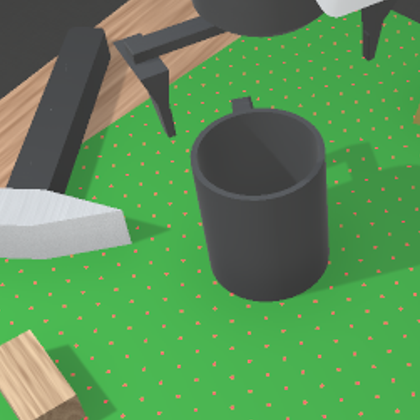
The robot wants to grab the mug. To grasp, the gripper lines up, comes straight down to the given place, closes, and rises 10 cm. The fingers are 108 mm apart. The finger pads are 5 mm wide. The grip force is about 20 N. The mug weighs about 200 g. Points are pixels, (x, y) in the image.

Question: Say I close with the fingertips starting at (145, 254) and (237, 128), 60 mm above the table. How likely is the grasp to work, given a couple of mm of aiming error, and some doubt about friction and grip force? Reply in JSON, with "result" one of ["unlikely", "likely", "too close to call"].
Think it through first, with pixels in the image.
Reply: Way in: a finger hits the mug at (237, 112).
Answer: {"result": "unlikely"}
